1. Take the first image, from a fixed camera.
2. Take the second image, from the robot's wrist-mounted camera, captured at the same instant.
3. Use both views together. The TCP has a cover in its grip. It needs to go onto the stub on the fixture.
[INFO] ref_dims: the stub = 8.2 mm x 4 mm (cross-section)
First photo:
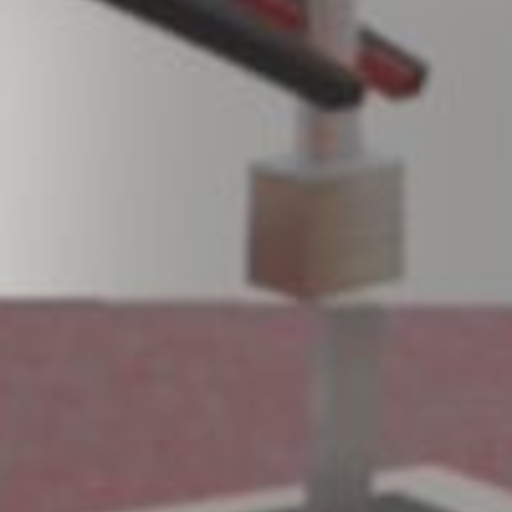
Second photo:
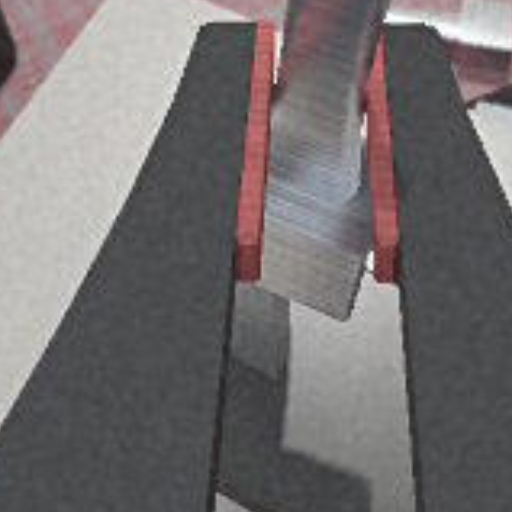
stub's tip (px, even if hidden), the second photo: (247, 243)
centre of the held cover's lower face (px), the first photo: (325, 282)
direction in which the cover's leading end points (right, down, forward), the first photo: [-0.03, 0.99, 0.15]
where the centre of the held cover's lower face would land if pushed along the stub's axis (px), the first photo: (324, 308)
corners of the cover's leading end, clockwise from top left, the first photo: (243, 285), (342, 261), (407, 280), (308, 305)

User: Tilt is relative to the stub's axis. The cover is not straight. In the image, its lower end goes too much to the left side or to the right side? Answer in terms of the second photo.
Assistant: left

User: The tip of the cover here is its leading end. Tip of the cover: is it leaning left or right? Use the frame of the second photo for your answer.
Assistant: Left.

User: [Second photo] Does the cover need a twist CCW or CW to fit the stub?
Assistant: It needs a 6° twist CW.

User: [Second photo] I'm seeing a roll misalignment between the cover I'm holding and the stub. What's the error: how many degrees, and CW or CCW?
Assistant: 6° CCW
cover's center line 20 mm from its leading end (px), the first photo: (327, 131)

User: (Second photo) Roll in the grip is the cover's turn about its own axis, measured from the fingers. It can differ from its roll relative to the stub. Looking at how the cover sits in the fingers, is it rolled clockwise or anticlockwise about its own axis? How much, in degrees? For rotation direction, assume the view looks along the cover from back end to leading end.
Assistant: clockwise, 19 degrees

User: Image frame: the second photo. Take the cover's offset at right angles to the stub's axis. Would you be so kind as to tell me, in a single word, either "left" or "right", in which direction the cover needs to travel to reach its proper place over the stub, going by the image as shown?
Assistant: left

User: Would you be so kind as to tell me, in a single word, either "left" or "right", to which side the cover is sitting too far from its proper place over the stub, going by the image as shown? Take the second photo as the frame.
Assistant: right
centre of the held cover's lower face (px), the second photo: (294, 237)

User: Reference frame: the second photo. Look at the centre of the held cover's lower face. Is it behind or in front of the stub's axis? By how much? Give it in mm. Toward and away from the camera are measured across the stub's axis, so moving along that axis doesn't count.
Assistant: in front, 1 mm
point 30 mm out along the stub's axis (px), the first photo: (363, 75)
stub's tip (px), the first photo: (350, 303)
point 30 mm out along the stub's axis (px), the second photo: (235, 101)
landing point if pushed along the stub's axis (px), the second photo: (295, 250)
